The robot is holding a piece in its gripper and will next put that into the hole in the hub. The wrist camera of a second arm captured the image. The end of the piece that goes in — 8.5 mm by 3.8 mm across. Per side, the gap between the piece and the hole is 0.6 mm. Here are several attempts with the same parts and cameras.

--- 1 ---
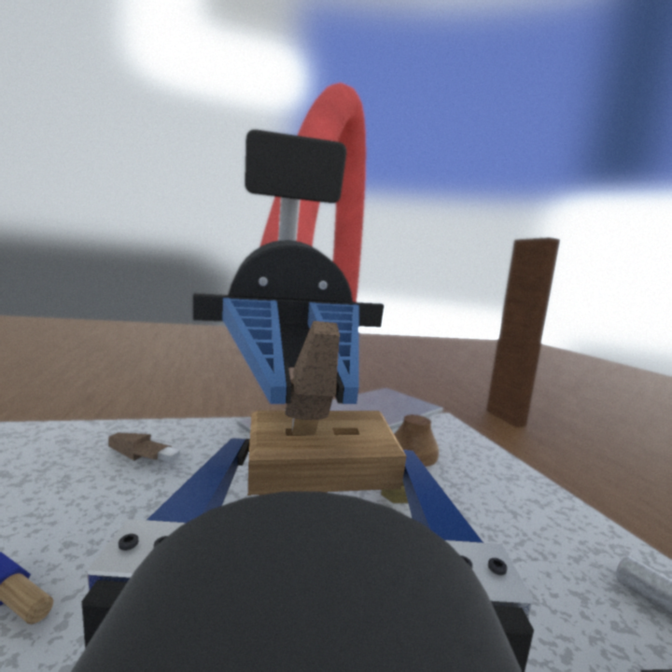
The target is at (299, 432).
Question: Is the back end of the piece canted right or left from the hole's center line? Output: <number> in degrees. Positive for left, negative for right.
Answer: -6

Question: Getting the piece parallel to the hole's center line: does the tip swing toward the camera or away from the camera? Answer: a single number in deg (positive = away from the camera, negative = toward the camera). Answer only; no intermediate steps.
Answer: -16

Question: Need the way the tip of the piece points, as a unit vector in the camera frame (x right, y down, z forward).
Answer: [-0.20, 0.82, 0.54]

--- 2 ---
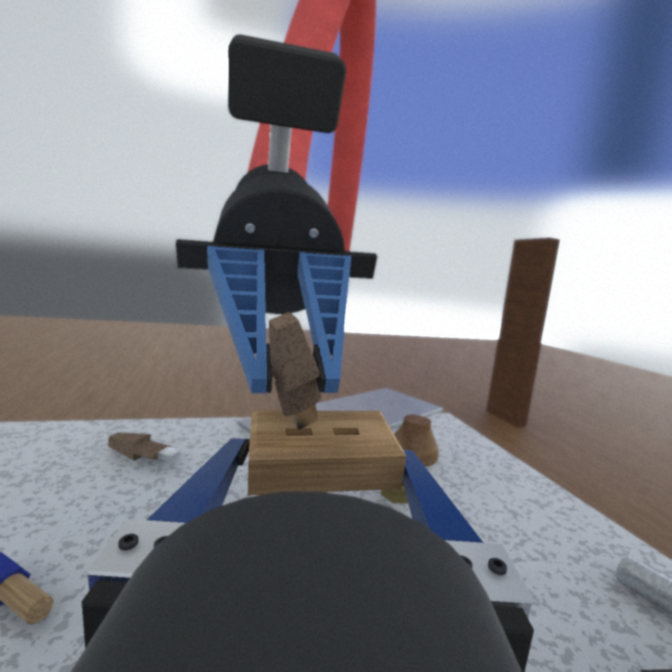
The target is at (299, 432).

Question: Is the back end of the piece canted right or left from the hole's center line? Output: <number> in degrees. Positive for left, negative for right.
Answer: 12

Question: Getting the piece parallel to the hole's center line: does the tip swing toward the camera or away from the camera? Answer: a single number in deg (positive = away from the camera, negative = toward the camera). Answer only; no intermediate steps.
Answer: -17

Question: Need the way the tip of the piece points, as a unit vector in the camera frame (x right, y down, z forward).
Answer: [0.11, 0.82, 0.57]

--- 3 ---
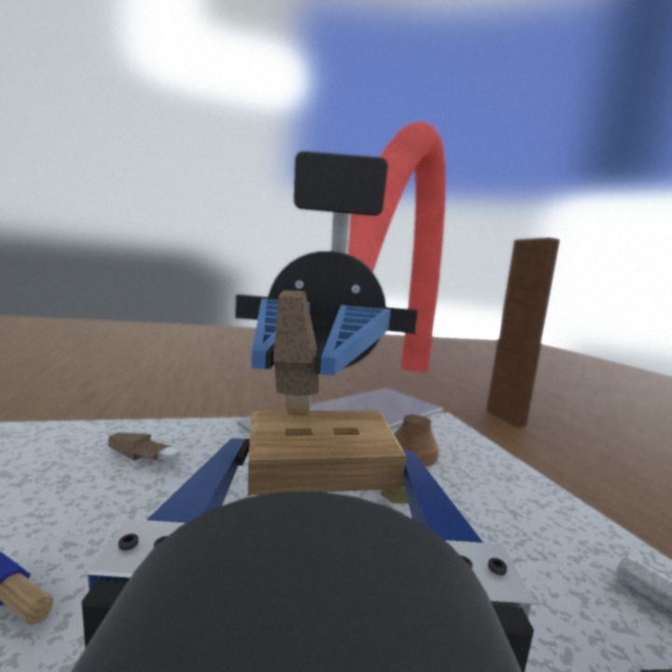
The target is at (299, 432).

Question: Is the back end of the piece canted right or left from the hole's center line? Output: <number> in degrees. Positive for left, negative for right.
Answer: 6

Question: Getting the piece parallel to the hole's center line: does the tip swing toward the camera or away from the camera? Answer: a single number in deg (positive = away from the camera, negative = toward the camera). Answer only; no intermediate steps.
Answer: -6

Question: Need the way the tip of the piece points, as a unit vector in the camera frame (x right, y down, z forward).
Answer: [0.01, 0.92, 0.40]

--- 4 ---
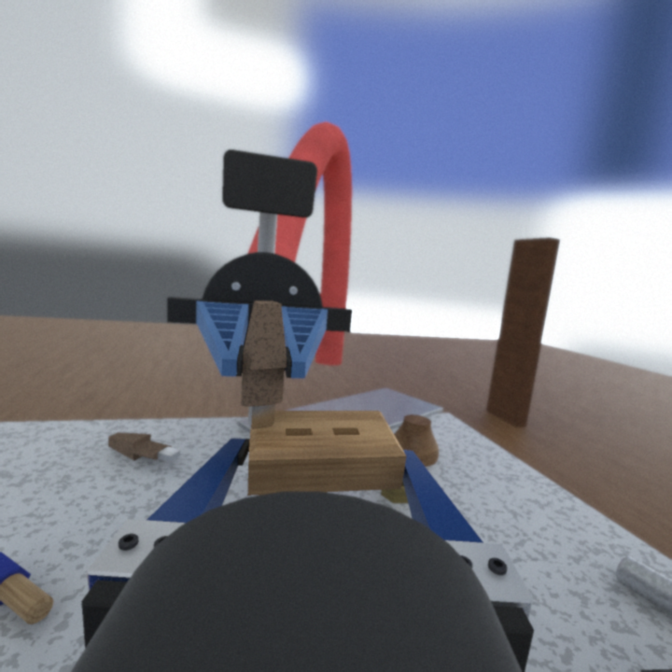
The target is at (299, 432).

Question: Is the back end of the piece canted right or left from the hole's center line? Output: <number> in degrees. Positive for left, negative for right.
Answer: -1

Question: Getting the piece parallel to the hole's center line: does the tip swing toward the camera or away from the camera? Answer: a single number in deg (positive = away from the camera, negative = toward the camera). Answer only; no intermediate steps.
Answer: 5

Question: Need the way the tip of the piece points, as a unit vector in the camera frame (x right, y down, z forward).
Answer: [-0.09, 0.97, 0.20]

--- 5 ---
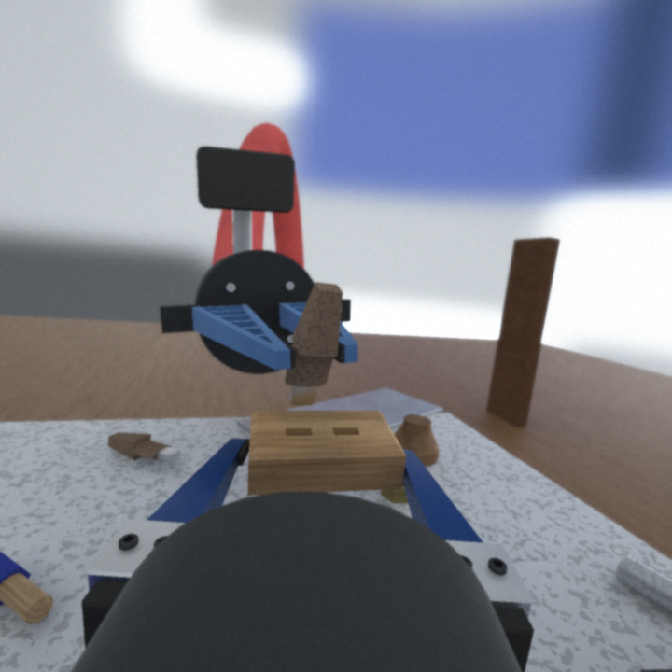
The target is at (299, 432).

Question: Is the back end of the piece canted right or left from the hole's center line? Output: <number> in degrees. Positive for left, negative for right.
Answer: -8

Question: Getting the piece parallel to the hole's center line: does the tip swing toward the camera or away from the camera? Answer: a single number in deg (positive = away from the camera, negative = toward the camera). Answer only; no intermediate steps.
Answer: -10

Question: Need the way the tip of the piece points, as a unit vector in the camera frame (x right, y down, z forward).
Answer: [-0.23, 0.87, 0.44]

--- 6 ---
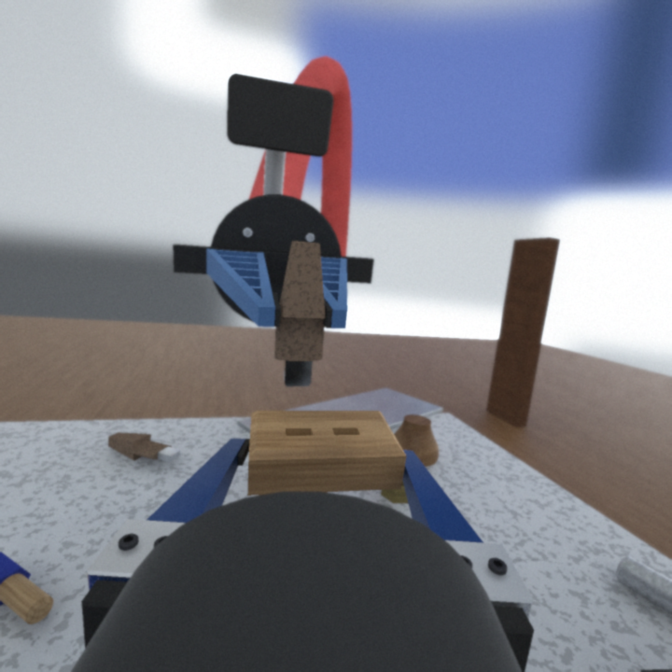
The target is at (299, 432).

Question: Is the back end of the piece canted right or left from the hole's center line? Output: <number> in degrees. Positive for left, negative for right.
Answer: 0

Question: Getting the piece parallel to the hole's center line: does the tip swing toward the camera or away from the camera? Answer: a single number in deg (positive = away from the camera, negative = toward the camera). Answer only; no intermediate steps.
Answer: 2

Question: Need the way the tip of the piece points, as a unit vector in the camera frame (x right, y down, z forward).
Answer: [-0.08, 0.96, 0.25]
